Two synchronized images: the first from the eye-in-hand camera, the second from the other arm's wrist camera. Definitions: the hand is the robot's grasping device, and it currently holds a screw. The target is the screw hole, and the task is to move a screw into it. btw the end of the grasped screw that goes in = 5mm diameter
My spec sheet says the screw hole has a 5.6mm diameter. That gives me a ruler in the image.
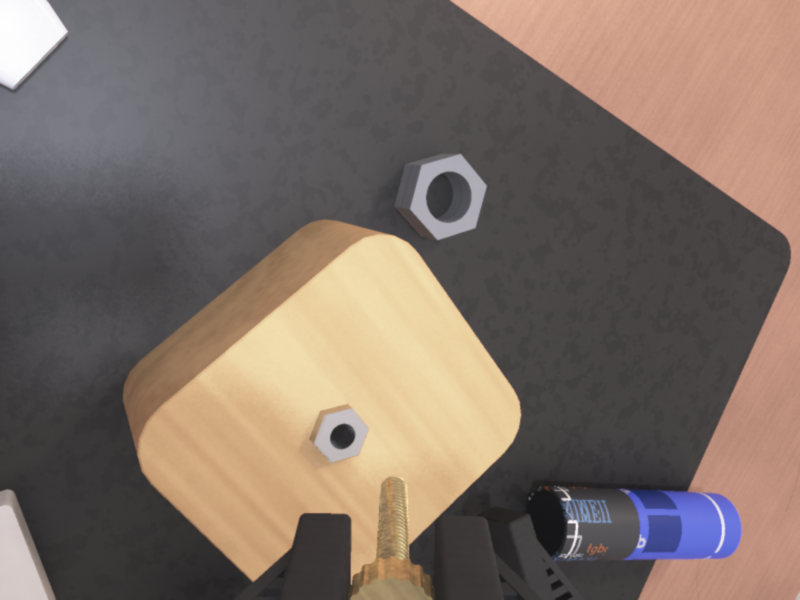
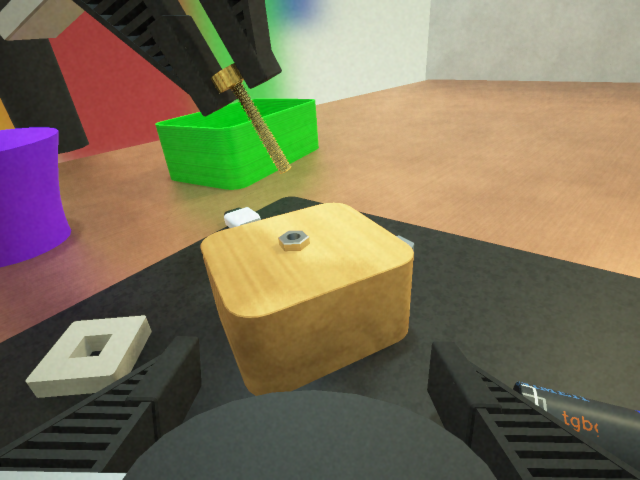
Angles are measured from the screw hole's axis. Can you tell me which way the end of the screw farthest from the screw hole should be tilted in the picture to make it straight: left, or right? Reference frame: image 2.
Right

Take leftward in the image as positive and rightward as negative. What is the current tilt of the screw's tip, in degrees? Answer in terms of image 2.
-23°

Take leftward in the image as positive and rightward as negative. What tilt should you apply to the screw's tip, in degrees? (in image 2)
23°

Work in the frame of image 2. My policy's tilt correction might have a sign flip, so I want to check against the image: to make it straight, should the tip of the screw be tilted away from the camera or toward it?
The tip should be tilted away from the camera.
